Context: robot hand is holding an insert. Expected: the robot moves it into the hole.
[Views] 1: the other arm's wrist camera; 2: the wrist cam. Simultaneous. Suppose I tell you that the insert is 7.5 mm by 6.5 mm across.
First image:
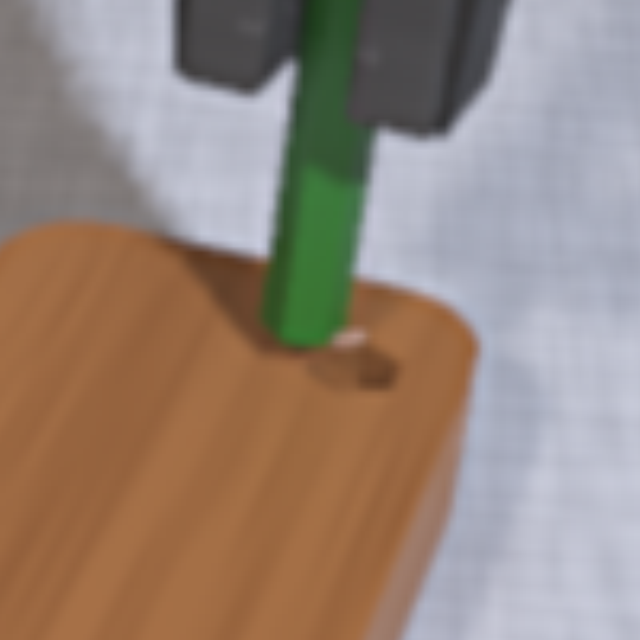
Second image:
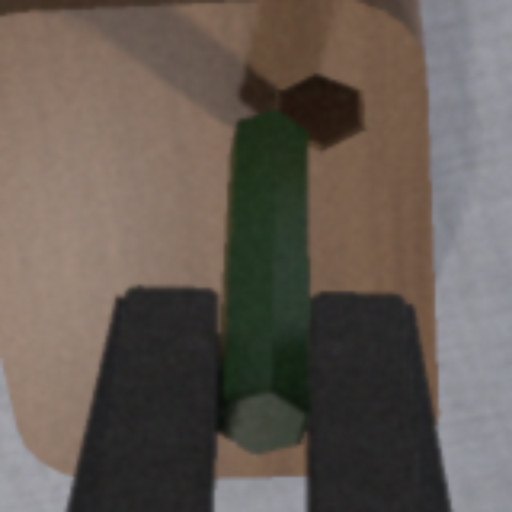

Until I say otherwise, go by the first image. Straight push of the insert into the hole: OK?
Not yet. Tilt the insert's back end 5° toward the camera, pivoting on its tip. Roll it 15° counterclockwise, as seen from its back end. Move the insert 5 mm right. Then guide it straight in.
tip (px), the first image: x=301, y=330
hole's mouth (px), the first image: x=352, y=362
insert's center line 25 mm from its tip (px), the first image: x=342, y=56
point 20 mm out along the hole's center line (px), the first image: x=380, y=157
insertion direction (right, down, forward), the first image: [-0.02, 0.75, 0.66]
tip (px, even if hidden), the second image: x=268, y=139
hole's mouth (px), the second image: x=318, y=112
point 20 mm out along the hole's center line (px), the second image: x=321, y=285
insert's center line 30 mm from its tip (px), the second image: x=263, y=401
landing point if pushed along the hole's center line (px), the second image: x=269, y=119
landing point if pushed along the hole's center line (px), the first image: x=298, y=355
